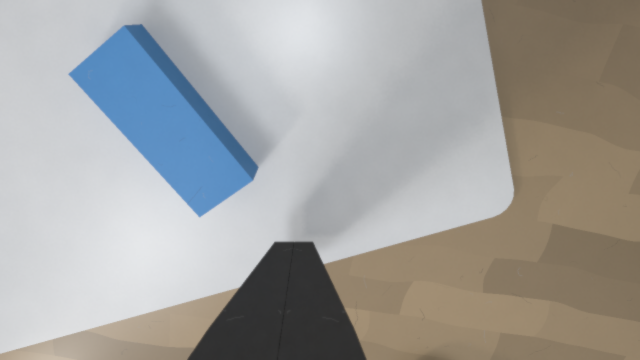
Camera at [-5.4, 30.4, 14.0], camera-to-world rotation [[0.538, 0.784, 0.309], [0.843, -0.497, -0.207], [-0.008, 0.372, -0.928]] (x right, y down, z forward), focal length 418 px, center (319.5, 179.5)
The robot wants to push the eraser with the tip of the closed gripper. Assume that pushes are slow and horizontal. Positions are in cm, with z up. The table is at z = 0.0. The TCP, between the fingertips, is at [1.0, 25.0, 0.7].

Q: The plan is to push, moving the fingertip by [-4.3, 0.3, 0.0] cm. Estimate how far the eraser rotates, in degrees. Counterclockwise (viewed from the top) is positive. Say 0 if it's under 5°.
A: 9

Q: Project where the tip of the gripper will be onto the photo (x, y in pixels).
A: [230, 156]

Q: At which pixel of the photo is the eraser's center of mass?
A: [171, 124]

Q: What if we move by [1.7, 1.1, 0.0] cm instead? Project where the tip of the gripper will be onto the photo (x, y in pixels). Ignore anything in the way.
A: [345, 274]
